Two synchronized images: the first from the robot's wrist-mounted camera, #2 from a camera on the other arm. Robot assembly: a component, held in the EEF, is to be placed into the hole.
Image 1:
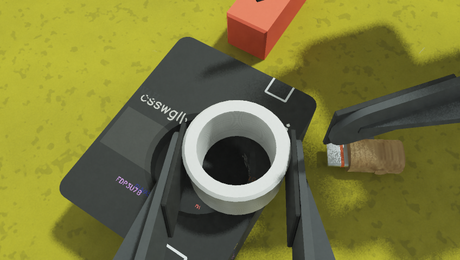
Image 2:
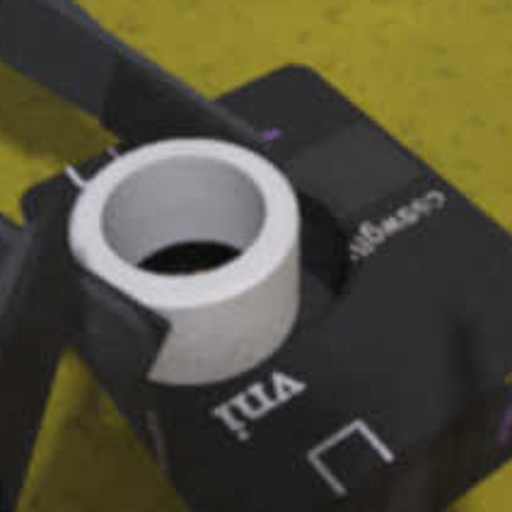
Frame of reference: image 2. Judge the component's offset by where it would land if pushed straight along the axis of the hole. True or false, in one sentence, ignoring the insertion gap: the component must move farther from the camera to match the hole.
True, it must move farther from the camera.

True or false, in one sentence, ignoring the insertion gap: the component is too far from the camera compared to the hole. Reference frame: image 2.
False, it is not too far from the camera.

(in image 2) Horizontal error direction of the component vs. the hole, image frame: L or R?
L

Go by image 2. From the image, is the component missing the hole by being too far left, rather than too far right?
Yes

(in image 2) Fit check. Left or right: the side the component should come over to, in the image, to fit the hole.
Right
